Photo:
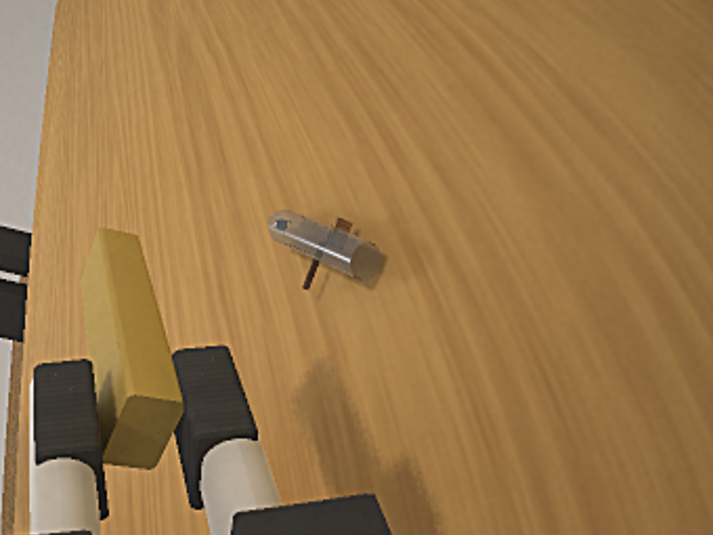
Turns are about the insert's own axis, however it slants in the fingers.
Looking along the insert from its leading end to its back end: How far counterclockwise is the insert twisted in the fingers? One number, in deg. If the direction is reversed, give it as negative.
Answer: 20
